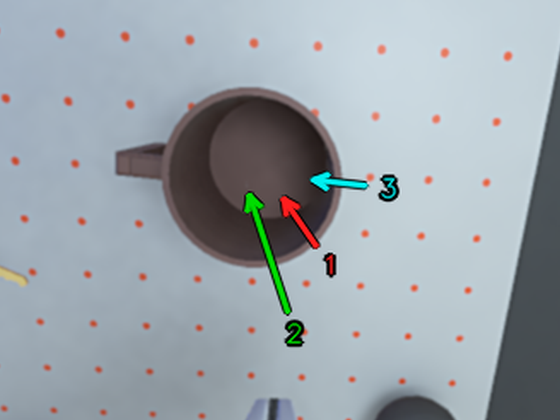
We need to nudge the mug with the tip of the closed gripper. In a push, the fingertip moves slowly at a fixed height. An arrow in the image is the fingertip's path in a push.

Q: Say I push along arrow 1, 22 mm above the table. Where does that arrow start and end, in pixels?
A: From [316, 245] to [284, 199]

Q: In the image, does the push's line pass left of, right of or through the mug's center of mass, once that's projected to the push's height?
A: Through it

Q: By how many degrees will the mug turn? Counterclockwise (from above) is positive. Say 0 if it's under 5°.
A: 0
